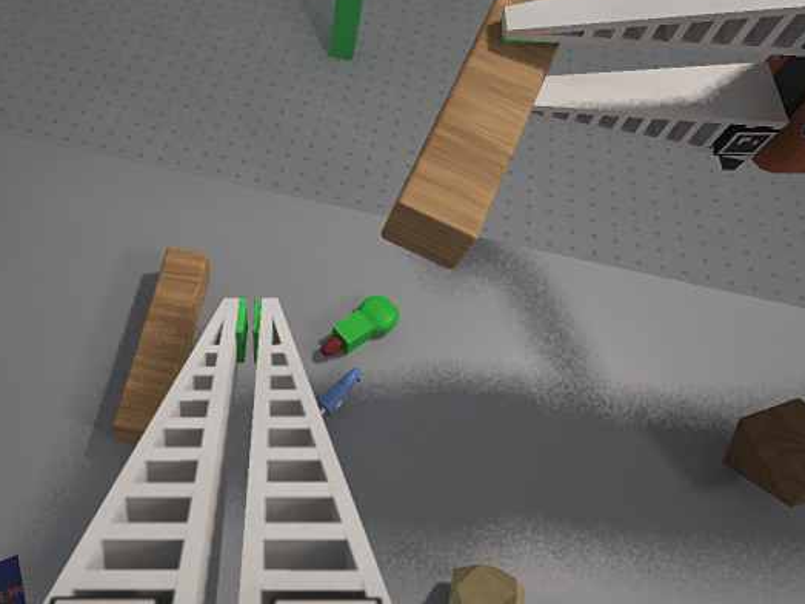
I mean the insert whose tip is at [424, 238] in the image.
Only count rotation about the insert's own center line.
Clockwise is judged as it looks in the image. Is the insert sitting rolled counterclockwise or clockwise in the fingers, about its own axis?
clockwise
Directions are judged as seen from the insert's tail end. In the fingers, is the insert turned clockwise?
no
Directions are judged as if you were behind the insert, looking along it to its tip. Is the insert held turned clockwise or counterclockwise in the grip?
counterclockwise
